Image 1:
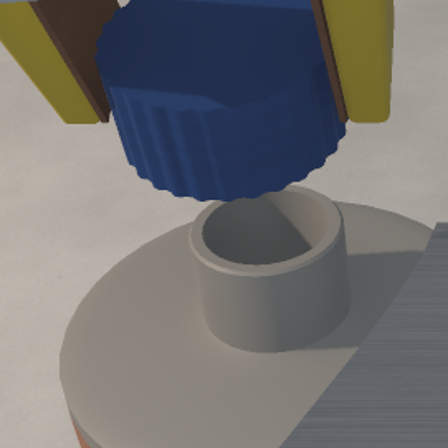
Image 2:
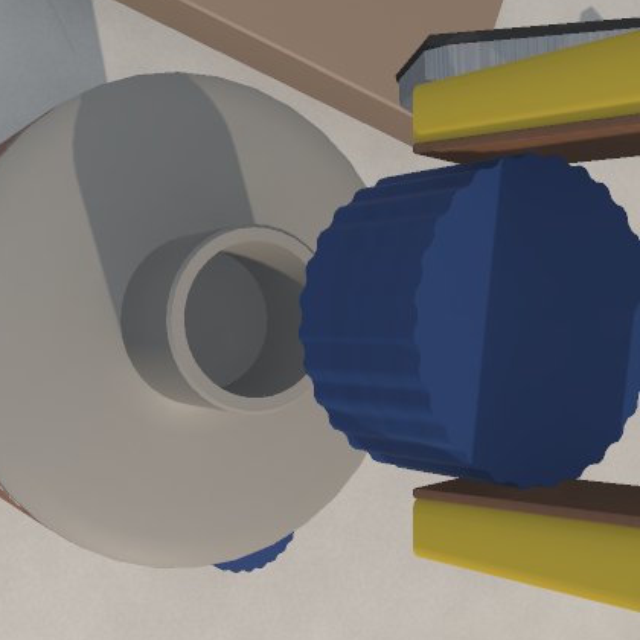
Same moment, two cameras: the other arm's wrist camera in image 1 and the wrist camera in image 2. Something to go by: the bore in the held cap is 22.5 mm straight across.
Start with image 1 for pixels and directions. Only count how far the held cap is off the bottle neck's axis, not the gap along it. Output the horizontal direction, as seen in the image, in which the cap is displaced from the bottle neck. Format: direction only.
left

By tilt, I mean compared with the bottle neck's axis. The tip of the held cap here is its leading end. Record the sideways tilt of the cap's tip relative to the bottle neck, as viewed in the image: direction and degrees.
Right, 2°

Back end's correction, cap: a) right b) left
a

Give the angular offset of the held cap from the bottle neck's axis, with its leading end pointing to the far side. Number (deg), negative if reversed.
8

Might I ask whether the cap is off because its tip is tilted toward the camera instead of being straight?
No

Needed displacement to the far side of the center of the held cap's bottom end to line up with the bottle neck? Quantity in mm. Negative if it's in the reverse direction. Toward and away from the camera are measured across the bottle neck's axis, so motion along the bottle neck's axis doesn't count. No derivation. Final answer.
5.4
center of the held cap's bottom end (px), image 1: (236, 124)
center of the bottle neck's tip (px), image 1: (266, 225)
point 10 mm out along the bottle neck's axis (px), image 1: (256, 163)
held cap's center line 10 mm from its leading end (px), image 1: (221, 56)
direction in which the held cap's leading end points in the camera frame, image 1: [0.03, 0.68, 0.73]
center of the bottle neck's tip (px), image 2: (256, 319)
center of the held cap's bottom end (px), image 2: (416, 320)
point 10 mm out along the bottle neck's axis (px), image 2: (306, 318)
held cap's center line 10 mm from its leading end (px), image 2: (510, 320)
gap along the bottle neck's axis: 19.2 mm
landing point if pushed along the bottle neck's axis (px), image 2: (303, 321)
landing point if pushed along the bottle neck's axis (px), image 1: (257, 251)
